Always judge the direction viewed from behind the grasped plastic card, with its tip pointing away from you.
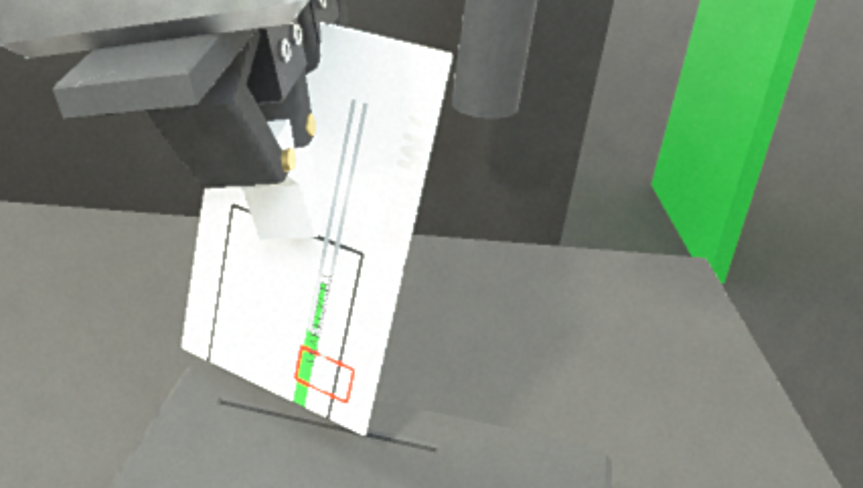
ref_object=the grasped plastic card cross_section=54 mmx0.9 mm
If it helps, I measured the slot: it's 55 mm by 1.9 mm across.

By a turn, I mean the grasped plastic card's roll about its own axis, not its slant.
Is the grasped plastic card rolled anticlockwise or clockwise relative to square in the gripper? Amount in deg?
clockwise, 20.7°
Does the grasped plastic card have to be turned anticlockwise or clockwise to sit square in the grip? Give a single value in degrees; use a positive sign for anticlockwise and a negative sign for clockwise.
20.7
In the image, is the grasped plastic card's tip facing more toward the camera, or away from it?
away
